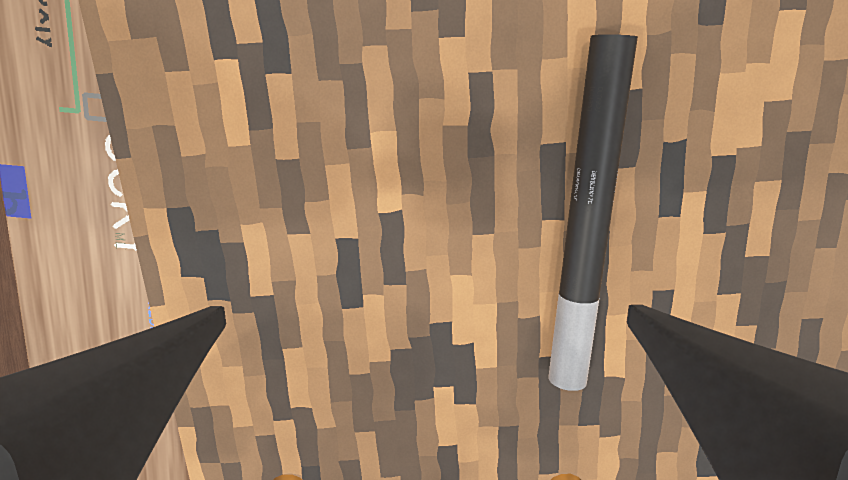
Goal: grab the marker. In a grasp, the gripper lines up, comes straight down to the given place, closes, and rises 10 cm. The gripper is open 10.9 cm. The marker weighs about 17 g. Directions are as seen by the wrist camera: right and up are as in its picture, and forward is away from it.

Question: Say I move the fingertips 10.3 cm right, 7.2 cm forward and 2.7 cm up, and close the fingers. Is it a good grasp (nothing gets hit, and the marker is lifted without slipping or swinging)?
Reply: Yes

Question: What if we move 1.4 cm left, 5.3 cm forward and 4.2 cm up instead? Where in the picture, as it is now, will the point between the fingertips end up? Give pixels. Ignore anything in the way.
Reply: (386, 180)

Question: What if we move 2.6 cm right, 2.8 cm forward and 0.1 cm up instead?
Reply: (506, 299)
